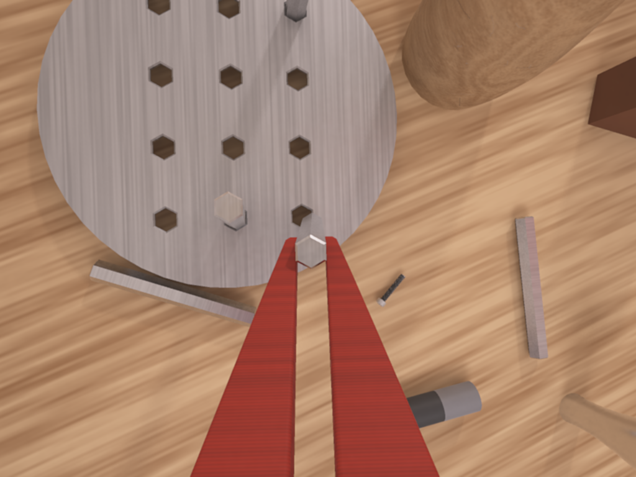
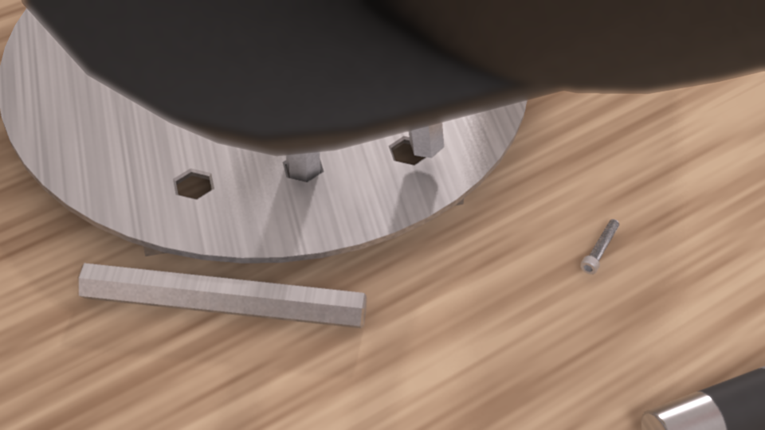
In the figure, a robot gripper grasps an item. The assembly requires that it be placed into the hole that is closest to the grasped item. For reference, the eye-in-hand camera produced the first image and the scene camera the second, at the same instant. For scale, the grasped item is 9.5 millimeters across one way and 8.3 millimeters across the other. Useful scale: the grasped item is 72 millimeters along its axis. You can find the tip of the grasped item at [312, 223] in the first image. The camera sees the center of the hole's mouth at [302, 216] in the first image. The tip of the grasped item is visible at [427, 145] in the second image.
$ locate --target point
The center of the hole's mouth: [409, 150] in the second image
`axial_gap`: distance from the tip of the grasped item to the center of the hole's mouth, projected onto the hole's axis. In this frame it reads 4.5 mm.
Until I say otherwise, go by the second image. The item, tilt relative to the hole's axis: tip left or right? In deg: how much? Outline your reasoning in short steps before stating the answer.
Tip at [427, 145]
10 mm back along its center line: [424, 123]
If it were straight, that would be at [429, 118]
The difference has a component of 4.0 px left
At about 3.84 px/mm, that's 4.0 / 3.84 = 1.0 mm
Its tail end leans asin(1.0 / 10) = 6° that way, so its tip points right
Answer: Right, 6°

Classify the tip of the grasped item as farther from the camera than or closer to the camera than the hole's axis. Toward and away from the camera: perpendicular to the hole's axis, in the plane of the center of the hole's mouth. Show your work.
Tip at [427, 145], hole at [409, 150]
Gap along the axis ≈ 4.5 mm
Pushed straight in, it lands at [426, 157]
Its miss has a component of 5.4 px closer to the camera
Scale that way ≈ 2.62 px/mm
Offset = 5.4 / 2.62 = 2.1 mm
Answer: Closer

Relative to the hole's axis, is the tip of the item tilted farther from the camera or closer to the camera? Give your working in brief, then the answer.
If it were straight, the item would be seen about 45° from end-on
It's seen about 35° from end-on
Its tail end leans 45 - 35 = 10° closer to the camera, so its tip points farther from the camera
Answer: Farther

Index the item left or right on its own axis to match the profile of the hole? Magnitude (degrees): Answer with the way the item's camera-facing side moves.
0°
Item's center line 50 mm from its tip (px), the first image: [311, 240]
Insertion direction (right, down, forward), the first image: [-0.16, 0.00, 0.99]
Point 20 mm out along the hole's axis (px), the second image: [412, 95]
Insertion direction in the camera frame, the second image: [-0.03, 0.67, 0.74]
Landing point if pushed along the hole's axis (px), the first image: [310, 223]

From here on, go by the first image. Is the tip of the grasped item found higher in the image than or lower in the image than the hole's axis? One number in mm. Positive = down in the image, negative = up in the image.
3.3

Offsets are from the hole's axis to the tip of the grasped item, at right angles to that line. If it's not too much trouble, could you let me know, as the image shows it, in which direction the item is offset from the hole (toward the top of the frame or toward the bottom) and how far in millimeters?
Toward the bottom of the frame, 3.3 mm
